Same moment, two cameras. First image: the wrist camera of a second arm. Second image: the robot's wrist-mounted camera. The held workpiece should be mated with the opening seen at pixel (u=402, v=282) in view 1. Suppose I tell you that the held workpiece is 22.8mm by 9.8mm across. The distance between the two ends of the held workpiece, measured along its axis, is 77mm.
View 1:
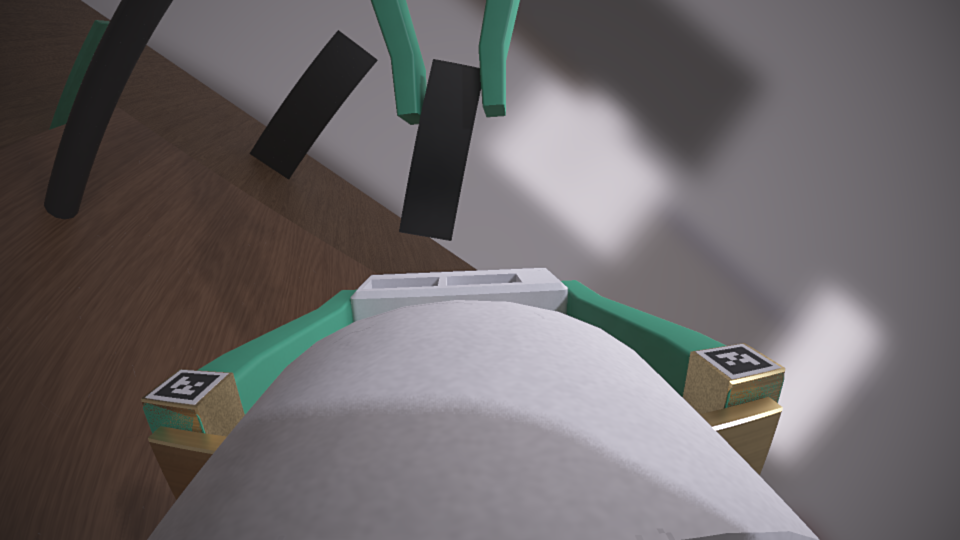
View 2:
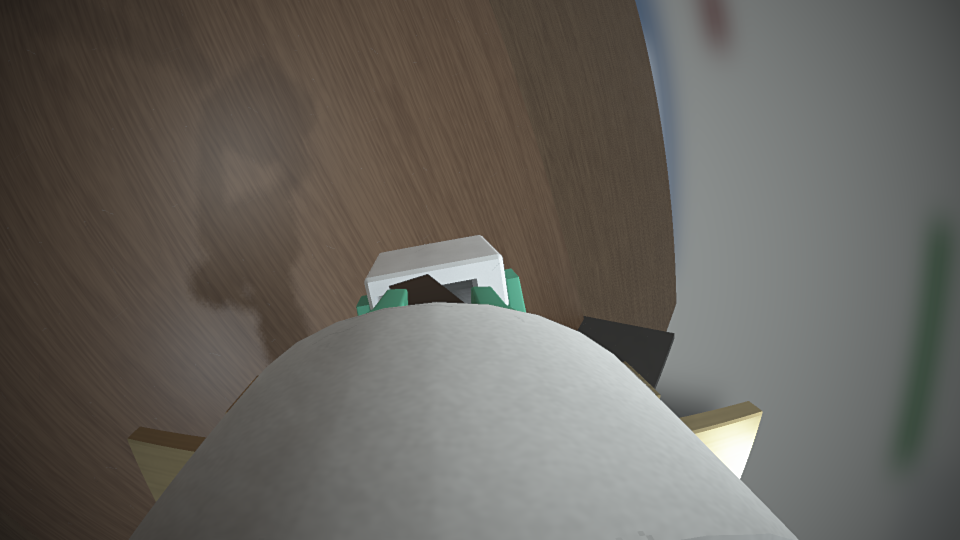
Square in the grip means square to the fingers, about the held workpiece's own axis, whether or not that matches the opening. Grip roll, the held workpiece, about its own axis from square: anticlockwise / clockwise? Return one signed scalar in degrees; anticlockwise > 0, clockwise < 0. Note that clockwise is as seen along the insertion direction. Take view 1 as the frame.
13
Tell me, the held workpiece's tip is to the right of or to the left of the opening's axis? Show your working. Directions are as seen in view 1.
Leading end at x=425, y=235, opening at x=402, y=282
Gap along the axis ≈ 17.3 mm
Pushed straight in, it lands at x=427, y=274
Its miss has a component of 25.3 px to the right
Scale that way ≈ 2.34 px/mm
Offset = 25.3 / 2.34 = 10.8 mm
=> right
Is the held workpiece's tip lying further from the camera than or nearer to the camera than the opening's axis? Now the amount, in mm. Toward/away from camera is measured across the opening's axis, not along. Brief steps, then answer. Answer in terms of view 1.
View 1: leading end at x=425, y=235, opening at x=402, y=282
View 2: leading end at x=410, y=288, opening at x=401, y=305
Let g be the gap along the axis, d the offset away from view 1's camera, and s the offset to the right in view 1
s ≈ 10.9 mm
In view 1 it looks 19.8 mm out along the axis: 0.98 g + 0.22 d - 0.01 s = 19.8
In view 2 it looks -10.6 mm out along the axis: 0.32 g - 0.85 d - 0.43 s = -10.6
Solving: g = 17.3 mm, d = 13.5 mm
=> 13.5 mm further
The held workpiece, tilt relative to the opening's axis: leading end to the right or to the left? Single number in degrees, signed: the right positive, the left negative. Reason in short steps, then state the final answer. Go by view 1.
Leading end at x=425, y=235
50 mm back along its center line: x=446, y=123
If it were straight, that would be at x=420, y=121
The difference has a component of 25.5 px to the right
At about 2.31 px/mm, that's 25.5 / 2.31 = 11.0 mm
Its back end leans asin(11.0 / 50) = 13° that way, so its leading end points to the left
=> -13
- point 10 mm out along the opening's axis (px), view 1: x=400, y=258
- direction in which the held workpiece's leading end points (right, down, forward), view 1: [-0.19, 0.97, 0.17]
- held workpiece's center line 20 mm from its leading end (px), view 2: x=418, y=296
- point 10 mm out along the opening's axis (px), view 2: x=400, y=311
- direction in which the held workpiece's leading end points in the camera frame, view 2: [-0.35, -0.17, 0.92]
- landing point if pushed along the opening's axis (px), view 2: x=411, y=280
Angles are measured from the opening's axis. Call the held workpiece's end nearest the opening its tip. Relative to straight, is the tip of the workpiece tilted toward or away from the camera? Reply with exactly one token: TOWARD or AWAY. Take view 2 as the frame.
AWAY
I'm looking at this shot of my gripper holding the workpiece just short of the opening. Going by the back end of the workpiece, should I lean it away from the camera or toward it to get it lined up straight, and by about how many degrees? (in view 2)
Away from the camera, 5°
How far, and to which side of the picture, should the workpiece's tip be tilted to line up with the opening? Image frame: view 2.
12° to the right
